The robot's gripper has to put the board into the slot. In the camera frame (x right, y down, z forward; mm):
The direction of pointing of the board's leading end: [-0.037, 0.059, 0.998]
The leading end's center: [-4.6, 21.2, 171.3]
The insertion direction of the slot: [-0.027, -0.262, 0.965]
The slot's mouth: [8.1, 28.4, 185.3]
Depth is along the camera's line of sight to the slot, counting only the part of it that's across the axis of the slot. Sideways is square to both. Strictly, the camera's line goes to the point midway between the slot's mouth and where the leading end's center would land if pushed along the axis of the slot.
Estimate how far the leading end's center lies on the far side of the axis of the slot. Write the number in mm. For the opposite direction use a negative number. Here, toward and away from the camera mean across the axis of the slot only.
-11.7
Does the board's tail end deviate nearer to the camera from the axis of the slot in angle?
yes
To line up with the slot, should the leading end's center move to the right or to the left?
right
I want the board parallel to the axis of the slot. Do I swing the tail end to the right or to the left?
left
